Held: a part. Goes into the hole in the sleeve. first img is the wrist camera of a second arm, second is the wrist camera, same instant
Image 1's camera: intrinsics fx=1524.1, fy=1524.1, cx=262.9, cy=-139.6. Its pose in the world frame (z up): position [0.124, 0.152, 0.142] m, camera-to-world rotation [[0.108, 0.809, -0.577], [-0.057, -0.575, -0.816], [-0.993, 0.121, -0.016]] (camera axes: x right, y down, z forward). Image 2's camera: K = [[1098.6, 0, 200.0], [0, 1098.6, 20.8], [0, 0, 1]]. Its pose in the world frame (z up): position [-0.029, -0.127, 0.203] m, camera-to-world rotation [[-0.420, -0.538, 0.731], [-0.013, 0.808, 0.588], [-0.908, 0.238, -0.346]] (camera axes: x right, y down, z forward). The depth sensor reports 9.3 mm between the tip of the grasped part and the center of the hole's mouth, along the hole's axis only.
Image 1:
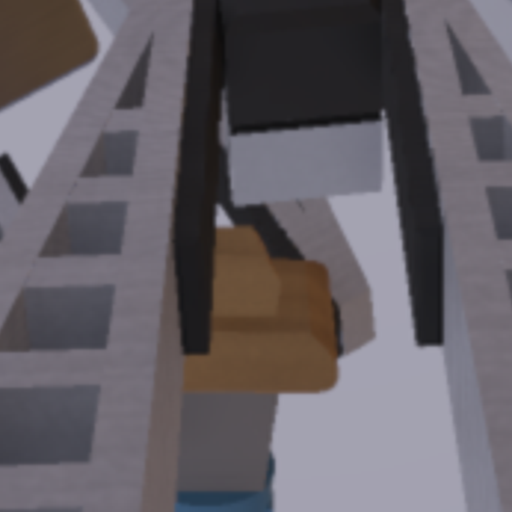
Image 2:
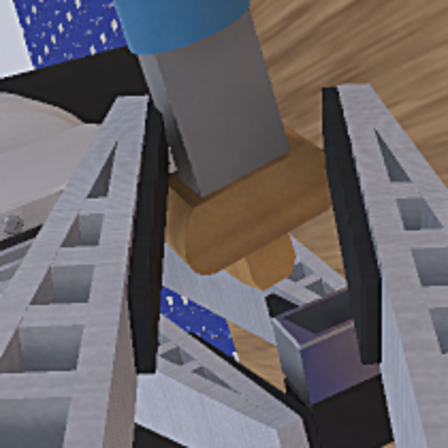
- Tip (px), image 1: [230, 240]
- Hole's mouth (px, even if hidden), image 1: [302, 167]
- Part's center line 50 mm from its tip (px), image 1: [200, 499]
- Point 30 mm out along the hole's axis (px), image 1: [305, 356]
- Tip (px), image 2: [270, 277]
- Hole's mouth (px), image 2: [329, 312]
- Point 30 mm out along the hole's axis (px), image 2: [295, 132]
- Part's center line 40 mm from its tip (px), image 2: [194, 37]
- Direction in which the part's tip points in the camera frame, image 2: [0.27, 0.88, 0.40]
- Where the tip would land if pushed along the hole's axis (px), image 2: [281, 331]
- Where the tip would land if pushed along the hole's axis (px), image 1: [227, 177]
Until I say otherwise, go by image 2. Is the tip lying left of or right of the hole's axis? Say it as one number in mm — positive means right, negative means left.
-7.5
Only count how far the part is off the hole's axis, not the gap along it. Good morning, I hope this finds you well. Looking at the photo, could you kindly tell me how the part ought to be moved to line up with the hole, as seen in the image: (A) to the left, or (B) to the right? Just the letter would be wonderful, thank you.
B
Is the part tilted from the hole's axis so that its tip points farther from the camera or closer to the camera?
Farther
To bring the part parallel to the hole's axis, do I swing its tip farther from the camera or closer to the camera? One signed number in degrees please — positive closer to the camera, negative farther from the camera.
+6
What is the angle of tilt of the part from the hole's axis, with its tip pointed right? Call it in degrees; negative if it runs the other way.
+5
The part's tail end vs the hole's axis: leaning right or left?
Left
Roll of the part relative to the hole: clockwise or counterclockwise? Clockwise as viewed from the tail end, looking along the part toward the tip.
Counterclockwise
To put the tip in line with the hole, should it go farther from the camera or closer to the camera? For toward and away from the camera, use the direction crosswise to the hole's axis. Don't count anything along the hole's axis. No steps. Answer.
Farther
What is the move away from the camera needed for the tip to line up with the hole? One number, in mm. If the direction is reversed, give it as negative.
+2.5
